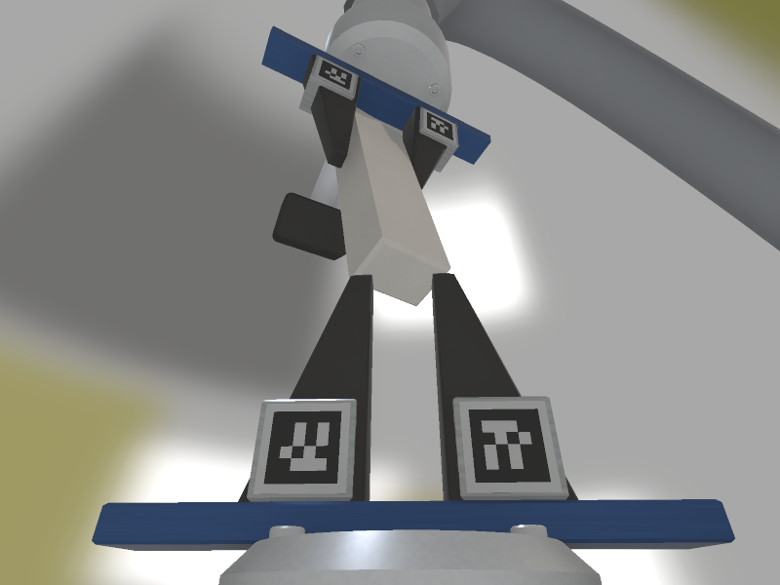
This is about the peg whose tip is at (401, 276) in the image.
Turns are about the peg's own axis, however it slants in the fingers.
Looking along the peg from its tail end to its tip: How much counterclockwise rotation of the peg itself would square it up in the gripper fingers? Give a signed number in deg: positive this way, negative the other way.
-7.5
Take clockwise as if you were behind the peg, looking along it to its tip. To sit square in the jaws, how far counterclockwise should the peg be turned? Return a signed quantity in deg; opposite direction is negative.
-7.5
